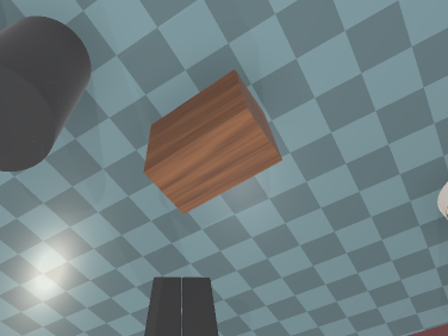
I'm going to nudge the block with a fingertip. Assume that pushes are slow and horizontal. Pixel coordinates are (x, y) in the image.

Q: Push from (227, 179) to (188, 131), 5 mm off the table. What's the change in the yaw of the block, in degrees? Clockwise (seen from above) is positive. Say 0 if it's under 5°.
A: 36
